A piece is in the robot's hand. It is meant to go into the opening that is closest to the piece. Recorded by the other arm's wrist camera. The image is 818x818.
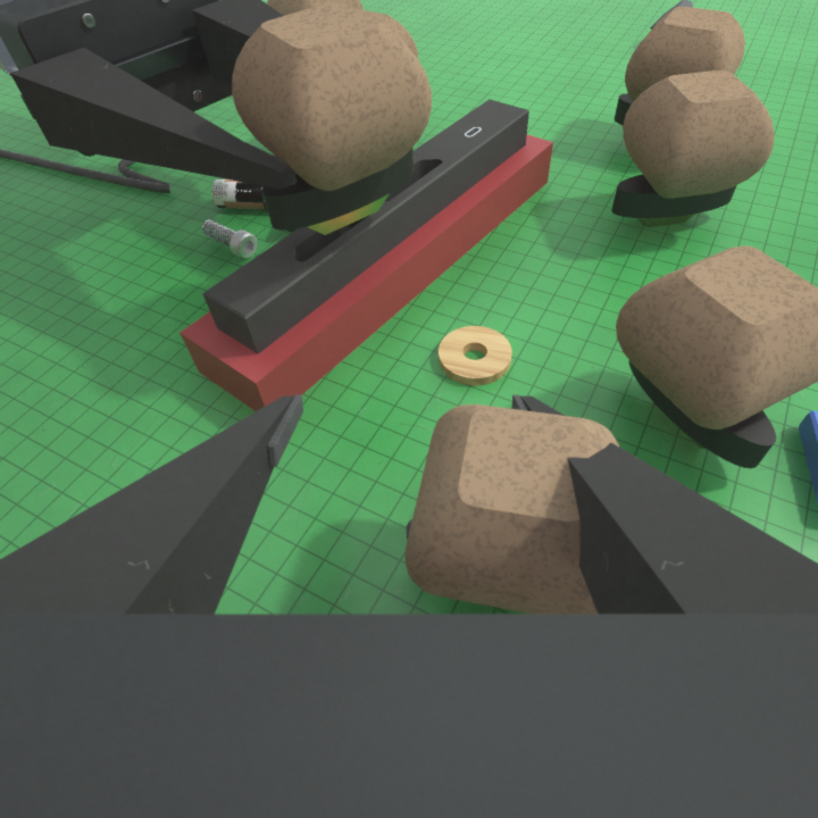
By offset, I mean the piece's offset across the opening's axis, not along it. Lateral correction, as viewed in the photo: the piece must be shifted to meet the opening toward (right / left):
Left
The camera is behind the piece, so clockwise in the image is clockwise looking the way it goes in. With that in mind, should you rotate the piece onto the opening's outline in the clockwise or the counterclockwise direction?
Rotate it in the counterclockwise direction.
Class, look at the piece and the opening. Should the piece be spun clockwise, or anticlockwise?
anticlockwise
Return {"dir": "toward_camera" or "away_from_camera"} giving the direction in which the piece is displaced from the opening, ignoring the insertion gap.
{"dir": "toward_camera"}
